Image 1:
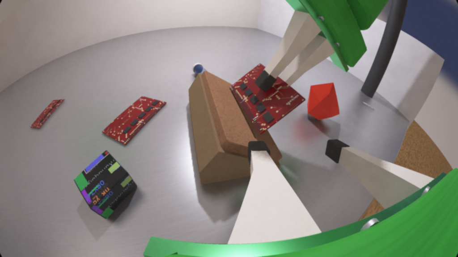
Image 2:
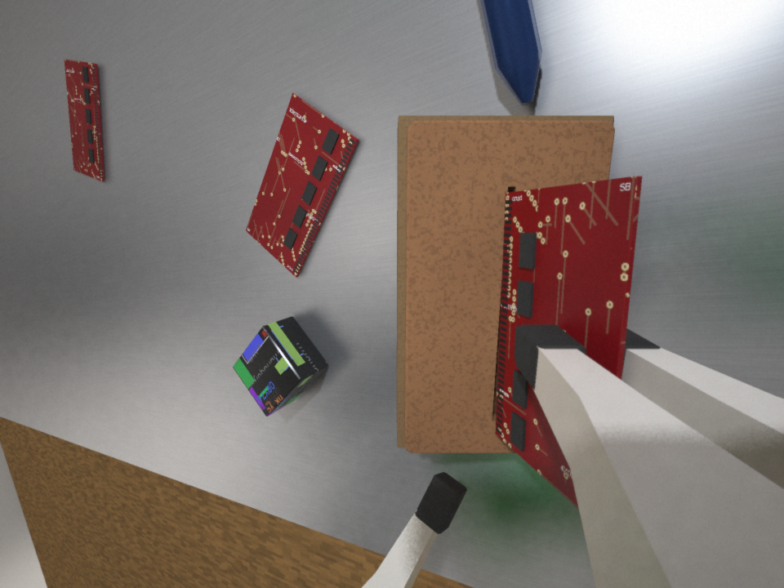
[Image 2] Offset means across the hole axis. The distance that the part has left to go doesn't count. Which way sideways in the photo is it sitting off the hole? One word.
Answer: left

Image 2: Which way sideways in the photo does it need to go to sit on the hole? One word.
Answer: right

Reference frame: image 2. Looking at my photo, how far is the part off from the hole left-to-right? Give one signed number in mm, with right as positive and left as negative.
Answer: -1 mm

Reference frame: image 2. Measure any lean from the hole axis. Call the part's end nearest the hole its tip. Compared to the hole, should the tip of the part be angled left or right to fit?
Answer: Right.

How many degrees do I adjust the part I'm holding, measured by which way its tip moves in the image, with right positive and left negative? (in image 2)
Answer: 18°

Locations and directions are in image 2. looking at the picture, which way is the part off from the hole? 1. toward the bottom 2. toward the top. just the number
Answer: 1

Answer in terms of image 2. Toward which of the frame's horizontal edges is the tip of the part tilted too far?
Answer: Toward the bottom edge

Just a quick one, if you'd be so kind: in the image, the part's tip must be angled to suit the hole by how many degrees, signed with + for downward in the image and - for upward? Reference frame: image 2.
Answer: -3°

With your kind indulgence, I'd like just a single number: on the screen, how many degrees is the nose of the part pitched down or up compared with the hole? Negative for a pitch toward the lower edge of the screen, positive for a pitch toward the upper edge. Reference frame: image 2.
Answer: -3°
